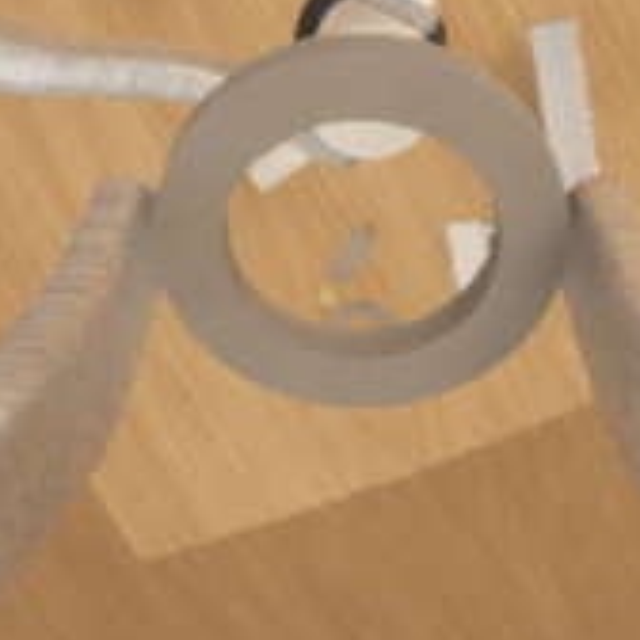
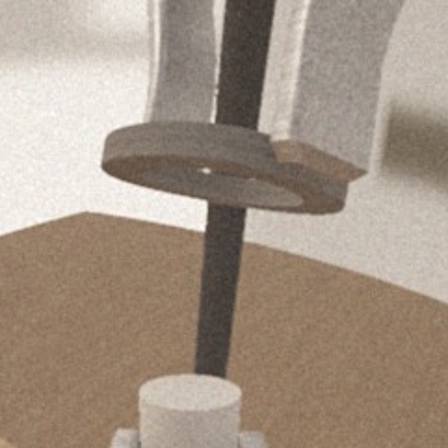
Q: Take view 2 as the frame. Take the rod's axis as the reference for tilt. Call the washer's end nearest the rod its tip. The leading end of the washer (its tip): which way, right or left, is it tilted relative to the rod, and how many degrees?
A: Left, 8°
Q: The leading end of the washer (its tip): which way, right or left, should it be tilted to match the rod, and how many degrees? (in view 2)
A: Right, 8°
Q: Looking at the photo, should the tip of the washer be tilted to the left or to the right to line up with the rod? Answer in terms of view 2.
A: To the right.
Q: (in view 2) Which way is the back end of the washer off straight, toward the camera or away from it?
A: Away from the camera, by 5°.
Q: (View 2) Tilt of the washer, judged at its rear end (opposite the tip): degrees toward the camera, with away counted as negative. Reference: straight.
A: -5°
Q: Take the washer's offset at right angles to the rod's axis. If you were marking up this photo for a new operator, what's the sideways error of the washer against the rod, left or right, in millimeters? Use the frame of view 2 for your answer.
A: Right, 4.3 mm
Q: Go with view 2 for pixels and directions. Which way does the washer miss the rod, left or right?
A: right
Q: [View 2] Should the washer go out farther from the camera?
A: No
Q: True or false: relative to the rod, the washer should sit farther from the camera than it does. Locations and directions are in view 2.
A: False
